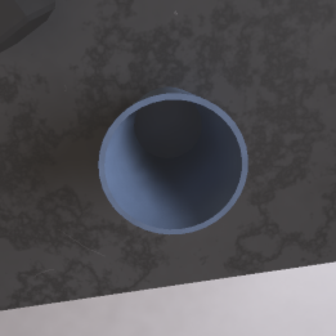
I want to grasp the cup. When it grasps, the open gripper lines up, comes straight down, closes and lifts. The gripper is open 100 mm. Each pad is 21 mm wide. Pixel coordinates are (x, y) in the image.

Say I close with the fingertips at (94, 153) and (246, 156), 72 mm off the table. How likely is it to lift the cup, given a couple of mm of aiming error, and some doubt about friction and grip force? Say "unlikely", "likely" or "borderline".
likely
